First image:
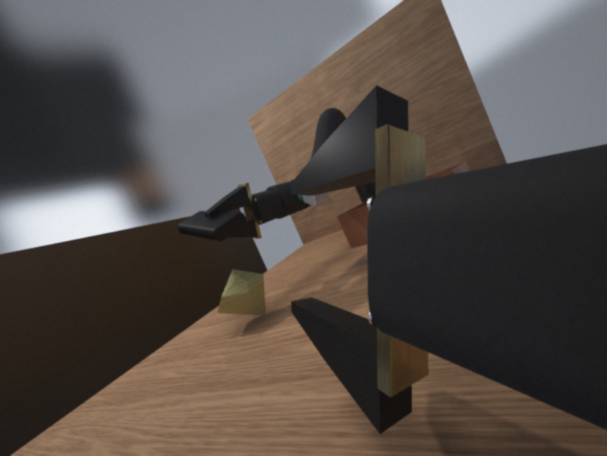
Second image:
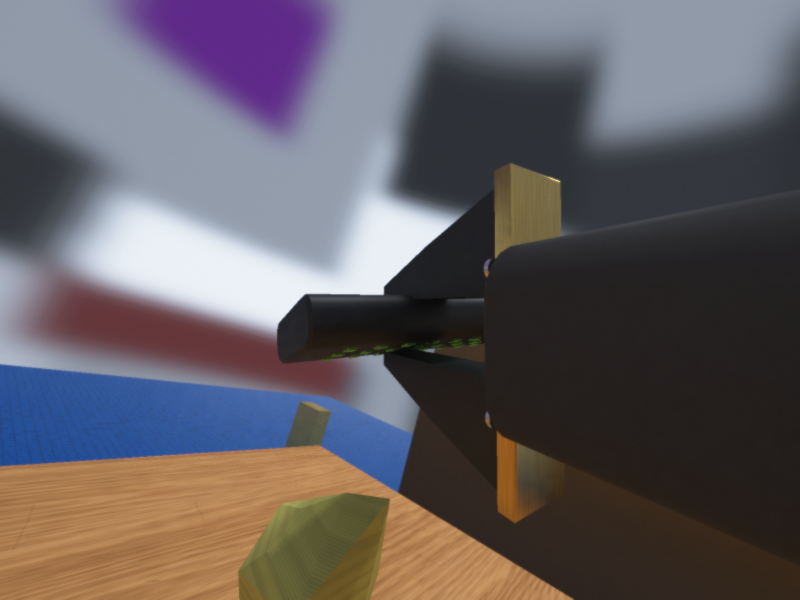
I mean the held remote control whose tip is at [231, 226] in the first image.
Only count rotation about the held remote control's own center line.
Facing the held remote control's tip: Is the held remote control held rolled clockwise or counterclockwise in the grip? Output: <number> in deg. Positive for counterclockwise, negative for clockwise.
16
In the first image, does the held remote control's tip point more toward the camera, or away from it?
Toward
